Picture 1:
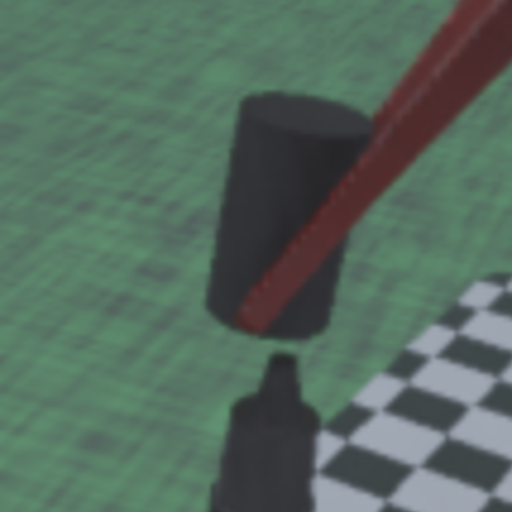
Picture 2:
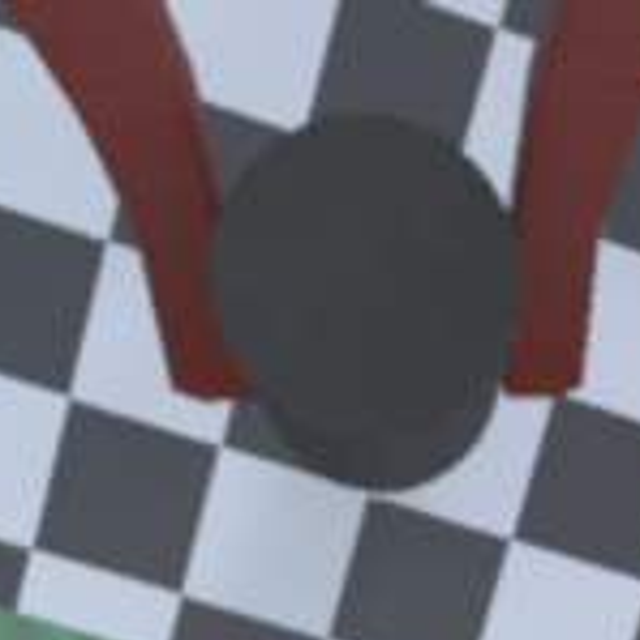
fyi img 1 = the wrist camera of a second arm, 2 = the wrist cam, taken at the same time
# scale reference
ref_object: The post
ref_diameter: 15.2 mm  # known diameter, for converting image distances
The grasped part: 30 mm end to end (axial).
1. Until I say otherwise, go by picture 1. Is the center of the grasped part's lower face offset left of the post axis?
yes
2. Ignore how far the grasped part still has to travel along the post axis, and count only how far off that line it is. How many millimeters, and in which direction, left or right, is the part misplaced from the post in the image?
4 mm, left
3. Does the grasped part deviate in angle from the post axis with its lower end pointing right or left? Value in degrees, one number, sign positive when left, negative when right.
3
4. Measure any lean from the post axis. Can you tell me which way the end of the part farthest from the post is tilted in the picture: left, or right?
Right
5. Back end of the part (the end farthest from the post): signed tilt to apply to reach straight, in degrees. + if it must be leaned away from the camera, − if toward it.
-3°
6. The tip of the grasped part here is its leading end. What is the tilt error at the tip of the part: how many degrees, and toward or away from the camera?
3° toward the camera
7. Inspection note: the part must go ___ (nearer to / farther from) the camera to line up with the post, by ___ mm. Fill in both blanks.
Nearer to, 2 mm
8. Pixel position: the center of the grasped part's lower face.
(266, 313)
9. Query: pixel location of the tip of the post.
(284, 359)
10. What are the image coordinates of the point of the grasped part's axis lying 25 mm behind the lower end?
(299, 148)
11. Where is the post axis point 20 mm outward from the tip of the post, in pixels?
(303, 232)
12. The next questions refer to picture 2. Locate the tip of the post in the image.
(402, 326)
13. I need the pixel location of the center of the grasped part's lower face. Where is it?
(379, 367)
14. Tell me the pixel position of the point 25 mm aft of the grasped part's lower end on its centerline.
(369, 295)
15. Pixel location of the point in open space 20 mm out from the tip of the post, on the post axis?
(414, 281)
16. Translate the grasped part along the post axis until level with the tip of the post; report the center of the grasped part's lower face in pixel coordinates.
(377, 377)
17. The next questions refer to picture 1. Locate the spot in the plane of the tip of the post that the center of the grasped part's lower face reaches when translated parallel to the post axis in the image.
(261, 348)
